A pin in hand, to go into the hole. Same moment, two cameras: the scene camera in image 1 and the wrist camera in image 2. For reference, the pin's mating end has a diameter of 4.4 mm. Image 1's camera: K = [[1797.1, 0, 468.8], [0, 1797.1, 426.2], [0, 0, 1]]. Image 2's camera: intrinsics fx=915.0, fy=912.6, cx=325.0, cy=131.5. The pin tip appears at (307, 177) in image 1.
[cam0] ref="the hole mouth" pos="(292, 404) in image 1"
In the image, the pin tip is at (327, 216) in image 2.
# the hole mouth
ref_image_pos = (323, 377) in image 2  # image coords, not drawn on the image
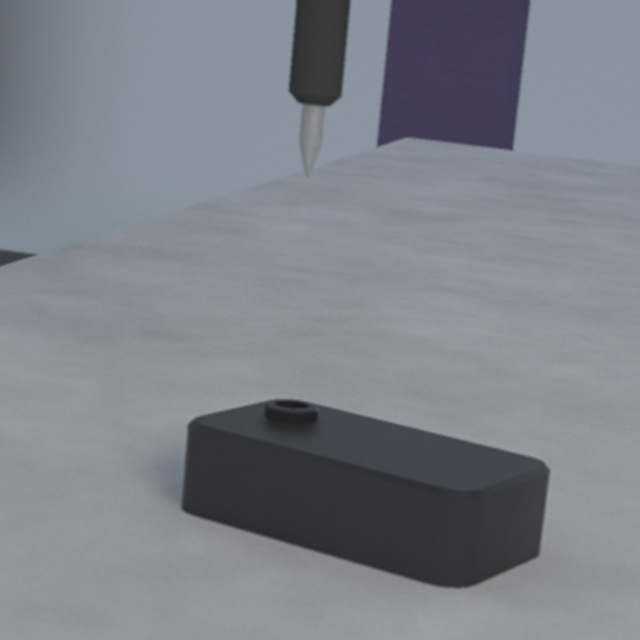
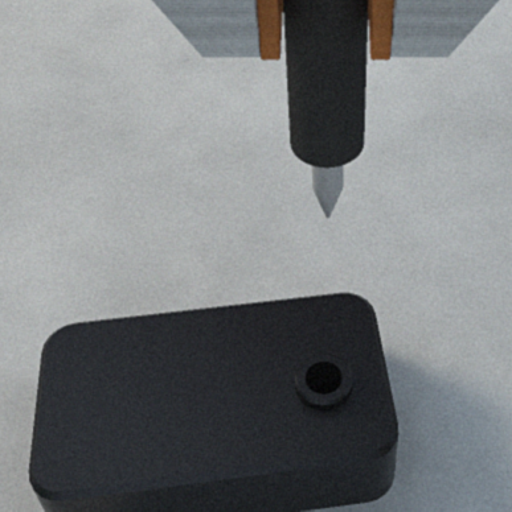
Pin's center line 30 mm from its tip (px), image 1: (322, 16)
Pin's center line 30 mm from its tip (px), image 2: (326, 59)
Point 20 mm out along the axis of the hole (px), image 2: (322, 313)
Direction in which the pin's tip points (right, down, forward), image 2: [0.01, 0.72, 0.70]
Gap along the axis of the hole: 44.3 mm
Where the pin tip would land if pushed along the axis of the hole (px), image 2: (330, 376)
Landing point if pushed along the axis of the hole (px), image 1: (286, 403)
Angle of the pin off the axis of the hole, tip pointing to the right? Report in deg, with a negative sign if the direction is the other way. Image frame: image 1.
0
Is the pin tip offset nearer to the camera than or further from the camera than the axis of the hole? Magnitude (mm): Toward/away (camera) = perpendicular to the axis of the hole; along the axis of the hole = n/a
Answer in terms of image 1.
Further, 0.6 mm
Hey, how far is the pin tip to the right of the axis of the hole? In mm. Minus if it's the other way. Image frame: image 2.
1.1
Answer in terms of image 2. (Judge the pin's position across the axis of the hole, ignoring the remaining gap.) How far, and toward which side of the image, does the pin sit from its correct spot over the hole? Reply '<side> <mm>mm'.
right 1.1mm
